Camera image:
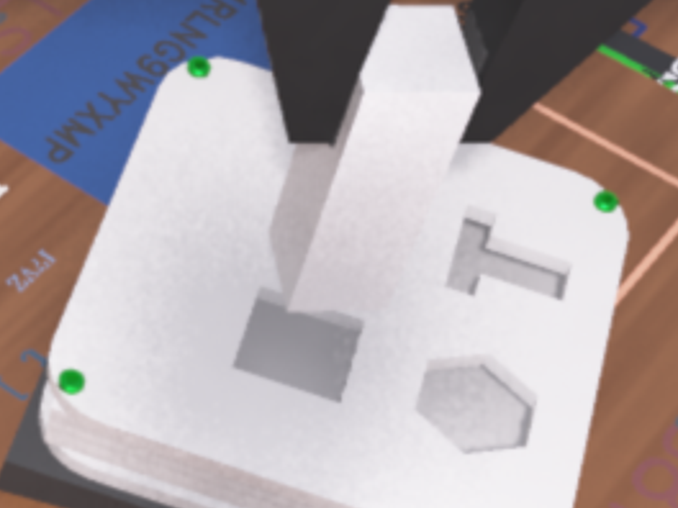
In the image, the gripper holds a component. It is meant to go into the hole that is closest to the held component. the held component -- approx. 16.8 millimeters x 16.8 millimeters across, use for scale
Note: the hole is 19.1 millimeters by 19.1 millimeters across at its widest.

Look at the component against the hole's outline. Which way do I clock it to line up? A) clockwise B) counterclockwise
A
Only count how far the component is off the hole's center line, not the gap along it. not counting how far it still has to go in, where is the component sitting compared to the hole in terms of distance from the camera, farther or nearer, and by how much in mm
farther, 3.6 mm
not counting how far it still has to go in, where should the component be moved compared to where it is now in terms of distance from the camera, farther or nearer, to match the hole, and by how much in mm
nearer, 3.6 mm
